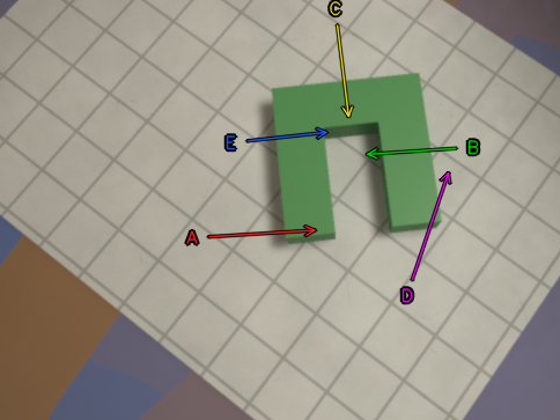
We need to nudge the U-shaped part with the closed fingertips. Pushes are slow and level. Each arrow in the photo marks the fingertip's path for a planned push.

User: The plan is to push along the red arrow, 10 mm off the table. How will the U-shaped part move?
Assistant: It slides, and turns counterclockwise by about 20° (seen from above).
